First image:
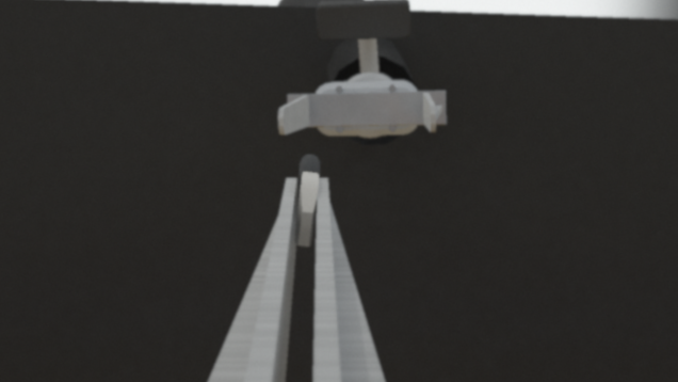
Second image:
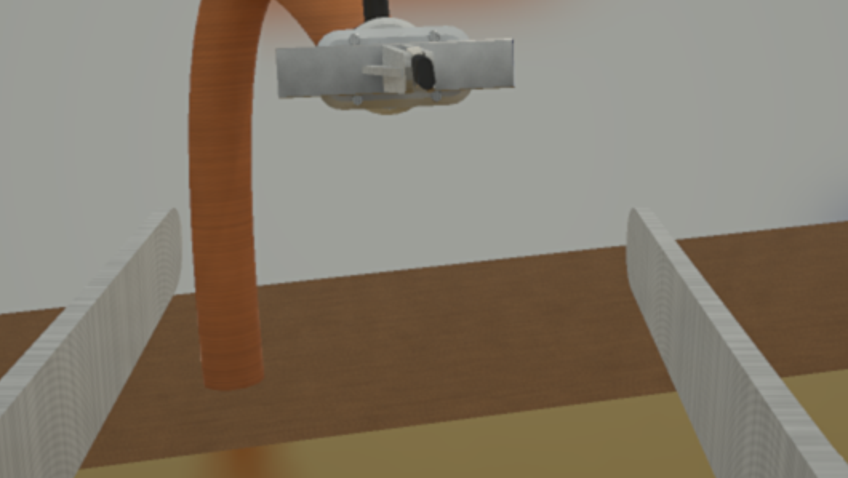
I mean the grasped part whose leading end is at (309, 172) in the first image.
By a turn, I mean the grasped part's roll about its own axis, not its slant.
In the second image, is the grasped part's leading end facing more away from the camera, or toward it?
Toward
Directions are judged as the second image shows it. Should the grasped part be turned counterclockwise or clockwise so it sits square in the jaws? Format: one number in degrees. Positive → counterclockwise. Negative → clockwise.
-7
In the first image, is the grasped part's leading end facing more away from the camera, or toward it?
Away
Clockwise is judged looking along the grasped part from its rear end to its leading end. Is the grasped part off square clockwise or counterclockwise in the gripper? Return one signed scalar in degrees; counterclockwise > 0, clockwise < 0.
-7
